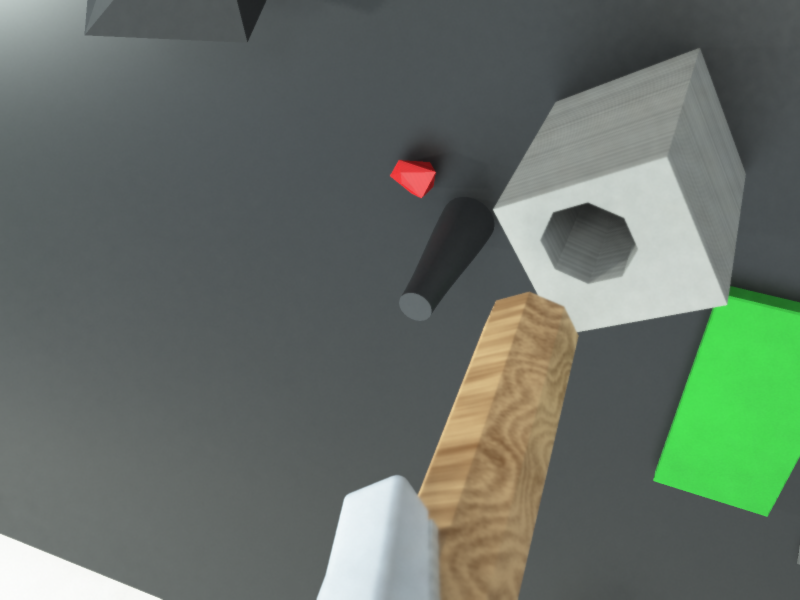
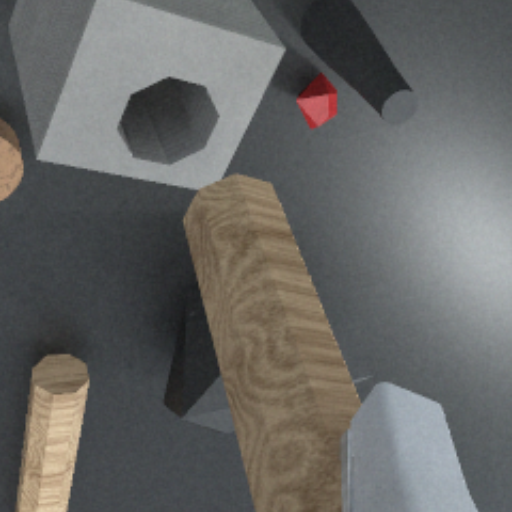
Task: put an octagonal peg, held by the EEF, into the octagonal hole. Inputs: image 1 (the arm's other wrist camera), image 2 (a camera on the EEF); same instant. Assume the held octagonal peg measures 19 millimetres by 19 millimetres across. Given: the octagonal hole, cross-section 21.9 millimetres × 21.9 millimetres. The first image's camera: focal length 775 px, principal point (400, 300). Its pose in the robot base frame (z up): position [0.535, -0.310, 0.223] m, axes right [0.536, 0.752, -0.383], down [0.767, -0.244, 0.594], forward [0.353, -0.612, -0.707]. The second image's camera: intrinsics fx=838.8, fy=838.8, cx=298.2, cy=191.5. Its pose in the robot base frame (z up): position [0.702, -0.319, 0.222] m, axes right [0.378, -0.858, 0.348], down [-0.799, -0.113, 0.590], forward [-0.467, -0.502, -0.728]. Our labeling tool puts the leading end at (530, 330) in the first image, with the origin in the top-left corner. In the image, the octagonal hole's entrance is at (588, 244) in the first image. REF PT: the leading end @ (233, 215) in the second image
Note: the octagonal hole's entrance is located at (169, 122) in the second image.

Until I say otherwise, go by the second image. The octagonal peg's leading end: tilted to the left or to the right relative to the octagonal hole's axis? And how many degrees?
4.7 degrees right
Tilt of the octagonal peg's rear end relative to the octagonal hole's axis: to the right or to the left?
left
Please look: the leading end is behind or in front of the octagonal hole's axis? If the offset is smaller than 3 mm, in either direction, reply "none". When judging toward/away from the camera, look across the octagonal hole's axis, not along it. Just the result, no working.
behind
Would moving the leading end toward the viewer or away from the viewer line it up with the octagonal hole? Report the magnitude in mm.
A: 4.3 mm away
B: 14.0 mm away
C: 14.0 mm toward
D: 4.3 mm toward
D
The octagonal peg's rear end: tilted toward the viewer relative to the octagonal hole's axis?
yes
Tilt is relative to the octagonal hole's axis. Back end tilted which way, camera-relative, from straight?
Toward the camera.
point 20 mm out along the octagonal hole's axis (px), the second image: (191, 173)
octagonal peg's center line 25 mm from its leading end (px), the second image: (261, 300)
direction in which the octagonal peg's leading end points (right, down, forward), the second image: [-0.26, -0.59, 0.77]
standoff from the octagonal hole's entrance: 32.4 mm
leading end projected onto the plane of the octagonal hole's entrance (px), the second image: (192, 129)
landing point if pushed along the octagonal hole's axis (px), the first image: (565, 249)
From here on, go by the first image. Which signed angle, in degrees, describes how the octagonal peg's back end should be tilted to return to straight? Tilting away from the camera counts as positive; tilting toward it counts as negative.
+4.4°
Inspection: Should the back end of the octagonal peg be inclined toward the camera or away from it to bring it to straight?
The back end should be inclined 4.4° away from the camera.
